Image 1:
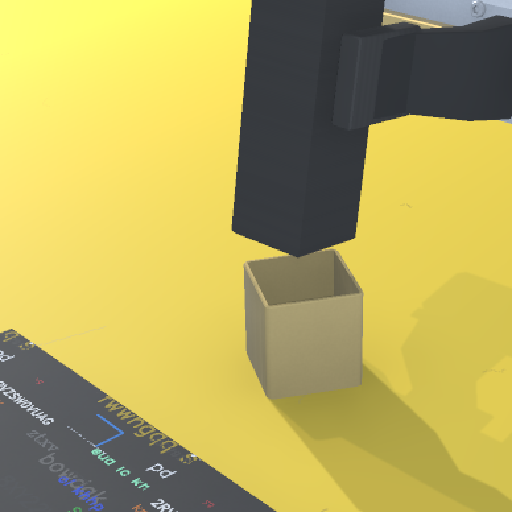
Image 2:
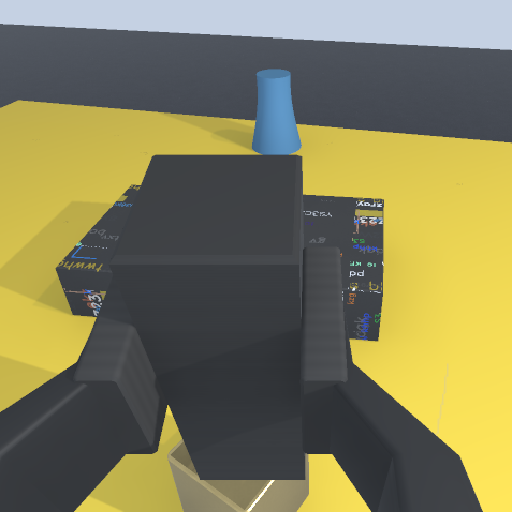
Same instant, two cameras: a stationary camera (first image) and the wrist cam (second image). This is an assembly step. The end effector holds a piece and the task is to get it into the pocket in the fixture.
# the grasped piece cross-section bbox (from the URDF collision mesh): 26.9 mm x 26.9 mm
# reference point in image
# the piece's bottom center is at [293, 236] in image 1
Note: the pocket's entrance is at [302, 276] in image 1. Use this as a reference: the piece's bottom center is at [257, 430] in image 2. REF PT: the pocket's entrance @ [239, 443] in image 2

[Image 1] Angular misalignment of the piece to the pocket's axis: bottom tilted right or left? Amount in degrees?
left, 6.3°

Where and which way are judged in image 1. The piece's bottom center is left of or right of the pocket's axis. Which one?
left

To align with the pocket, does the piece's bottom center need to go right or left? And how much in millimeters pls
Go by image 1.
right, 3 mm

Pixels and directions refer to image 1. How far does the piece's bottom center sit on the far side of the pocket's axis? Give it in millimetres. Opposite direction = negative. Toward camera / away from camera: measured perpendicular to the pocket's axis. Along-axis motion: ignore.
6

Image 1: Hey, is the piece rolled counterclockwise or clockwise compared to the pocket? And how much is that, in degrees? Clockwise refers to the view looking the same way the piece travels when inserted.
counterclockwise, 34.3°

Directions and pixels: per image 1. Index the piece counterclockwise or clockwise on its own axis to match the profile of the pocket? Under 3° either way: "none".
clockwise

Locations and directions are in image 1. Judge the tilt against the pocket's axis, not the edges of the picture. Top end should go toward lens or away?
toward

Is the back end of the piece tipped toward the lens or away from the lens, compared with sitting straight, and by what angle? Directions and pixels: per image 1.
Away from the lens, 7.5°
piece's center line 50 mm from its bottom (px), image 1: [310, 76]
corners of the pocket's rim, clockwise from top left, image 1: [246, 262], [333, 249], [360, 292], [268, 305]
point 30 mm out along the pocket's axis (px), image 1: [301, 188]
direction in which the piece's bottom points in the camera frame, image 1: [-0.06, 0.90, 0.42]
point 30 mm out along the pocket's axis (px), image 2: [229, 374]
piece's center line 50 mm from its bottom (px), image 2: [237, 320]
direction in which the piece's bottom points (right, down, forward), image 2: [0.00, 0.71, 0.71]
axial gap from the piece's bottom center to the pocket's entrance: 11 mm
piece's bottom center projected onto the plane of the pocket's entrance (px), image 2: [259, 453]
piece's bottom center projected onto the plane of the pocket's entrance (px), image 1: [293, 266]

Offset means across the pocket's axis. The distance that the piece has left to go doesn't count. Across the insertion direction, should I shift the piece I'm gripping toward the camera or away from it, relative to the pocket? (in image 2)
I should shift it away from the camera.

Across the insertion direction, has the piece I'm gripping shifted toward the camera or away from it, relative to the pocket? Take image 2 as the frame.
It has shifted toward the camera.
